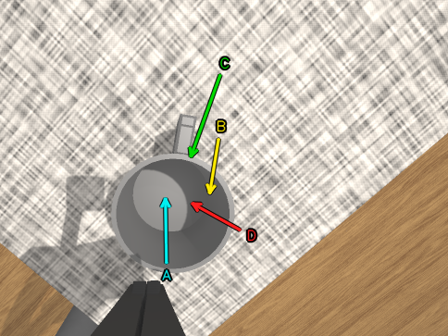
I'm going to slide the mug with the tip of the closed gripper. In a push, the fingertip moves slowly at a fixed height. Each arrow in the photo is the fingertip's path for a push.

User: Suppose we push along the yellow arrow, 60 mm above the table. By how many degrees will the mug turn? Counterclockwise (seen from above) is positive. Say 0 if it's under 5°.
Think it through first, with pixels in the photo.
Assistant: The push goes from (218, 139) to (209, 192).
In the photo, it goes mostly down.
The center of mass is at (172, 195). Projected to the push's height, it's at (172, 200).
The push's line passes right of the center of mass.
Pushing down, right of the center of mass, turns it clockwise.
Answer: -24
